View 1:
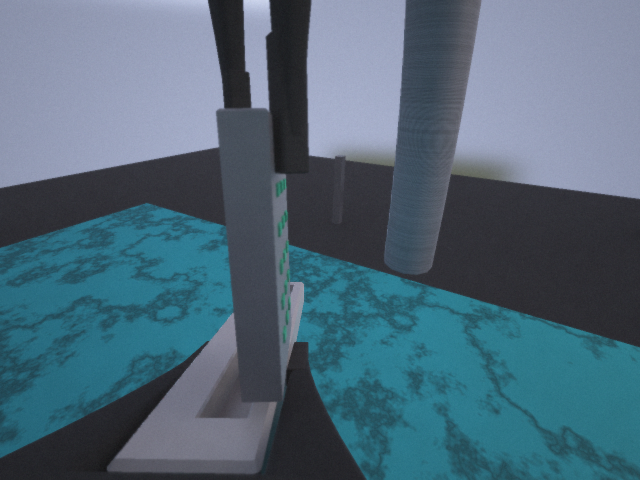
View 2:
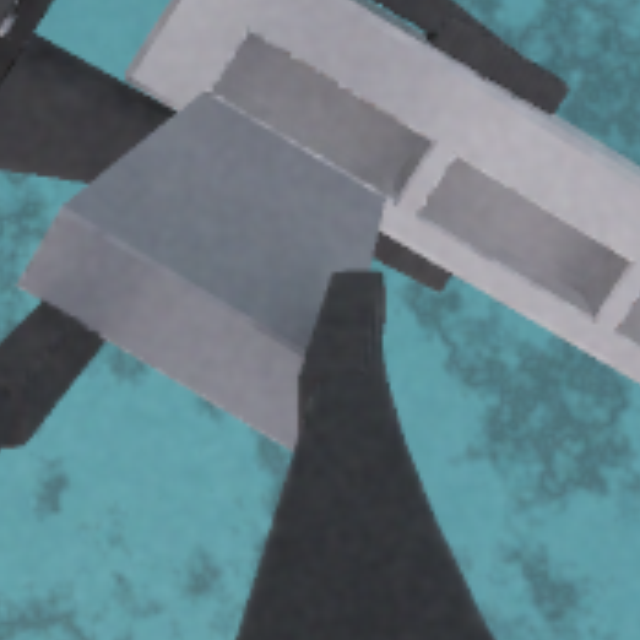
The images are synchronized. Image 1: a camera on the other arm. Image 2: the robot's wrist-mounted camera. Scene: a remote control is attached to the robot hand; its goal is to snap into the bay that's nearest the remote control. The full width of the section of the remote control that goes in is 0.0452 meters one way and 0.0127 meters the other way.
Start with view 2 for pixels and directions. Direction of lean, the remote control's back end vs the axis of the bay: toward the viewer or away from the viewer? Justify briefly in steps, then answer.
Leading end at (280, 170)
50 mm back along its center line: (232, 246)
If it were straight, that would be at (264, 268)
The difference has a component of 19.5 px toward the viewer
At about 5.81 px/mm, that's 19.5 / 5.81 = 3.4 mm
Its back end leans asin(3.4 / 50) = 4° that way, so its leading end points away from the viewer
Answer: Toward
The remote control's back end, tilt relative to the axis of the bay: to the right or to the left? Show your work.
Leading end at (280, 170)
50 mm back along its center line: (232, 246)
If it were straight, that would be at (264, 268)
The difference has a component of 34.2 px to the left
At about 5.97 px/mm, that's 34.2 / 5.97 = 5.7 mm
Its back end leans asin(5.7 / 50) = 7° that way, so its leading end points to the right
Answer: Left
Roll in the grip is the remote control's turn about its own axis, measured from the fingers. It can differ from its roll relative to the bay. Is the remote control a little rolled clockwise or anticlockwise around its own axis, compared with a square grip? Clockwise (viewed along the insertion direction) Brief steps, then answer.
Across its leading end, its midline runs from (192, 118) to (368, 222)
Square in the fingers, that would run from (178, 172) to (382, 167)
So it's rolled about 32° clockwise
Answer: Clockwise
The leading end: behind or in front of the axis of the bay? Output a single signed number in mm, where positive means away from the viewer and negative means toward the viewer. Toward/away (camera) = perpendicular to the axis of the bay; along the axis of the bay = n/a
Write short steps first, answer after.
View 2: leading end at (280, 170), bay at (323, 117)
View 1: leading end at (271, 357), bay at (242, 373)
Let g be the gap along the axis, d the offset away from view 2's camera, and s the offset to the right in view 2
s ≈ -8.1 mm
In view 2 it looks 11.1 mm out along the axis: 0.28 g + 0.96 d + 0.05 s = 11.1
In view 1 it looks 4.1 mm out along the axis: 0.87 g + 0.09 d + 0.49 s = 4.1
Solving: g = 8.3 mm, d = 9.6 mm
Answer: 9.6
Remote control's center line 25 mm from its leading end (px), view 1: (267, 297)
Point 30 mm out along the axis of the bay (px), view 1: (240, 300)
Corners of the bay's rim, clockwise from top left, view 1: (239, 344), (272, 345), (246, 416), (198, 415)
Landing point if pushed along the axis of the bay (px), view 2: (282, 157)
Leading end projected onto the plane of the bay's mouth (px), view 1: (271, 378)
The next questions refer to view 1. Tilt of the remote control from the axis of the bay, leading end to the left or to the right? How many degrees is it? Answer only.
2° right
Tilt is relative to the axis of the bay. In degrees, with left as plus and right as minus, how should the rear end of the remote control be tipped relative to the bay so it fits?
-2°
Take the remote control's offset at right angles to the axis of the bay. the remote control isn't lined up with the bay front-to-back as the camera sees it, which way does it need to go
back, away from the camera
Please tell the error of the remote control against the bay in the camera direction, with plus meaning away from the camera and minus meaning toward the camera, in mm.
-5.7 mm
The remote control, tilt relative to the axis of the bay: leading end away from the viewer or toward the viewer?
Away
